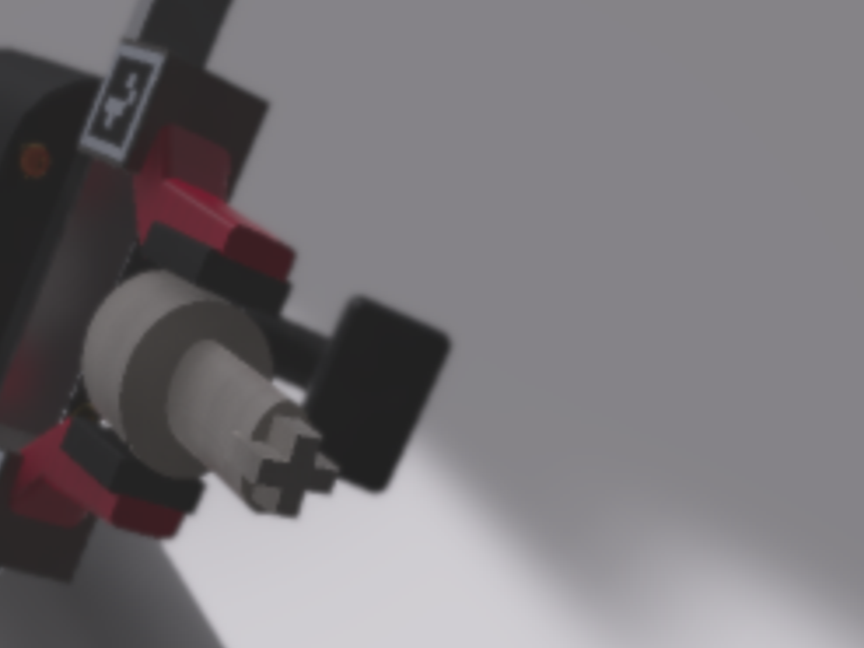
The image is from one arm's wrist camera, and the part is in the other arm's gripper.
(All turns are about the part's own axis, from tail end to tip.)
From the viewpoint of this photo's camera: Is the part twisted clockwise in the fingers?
no

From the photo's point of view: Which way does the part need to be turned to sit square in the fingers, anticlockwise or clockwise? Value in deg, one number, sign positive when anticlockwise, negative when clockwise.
-10

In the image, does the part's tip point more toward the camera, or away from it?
toward

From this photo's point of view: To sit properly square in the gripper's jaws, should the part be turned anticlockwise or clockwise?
clockwise
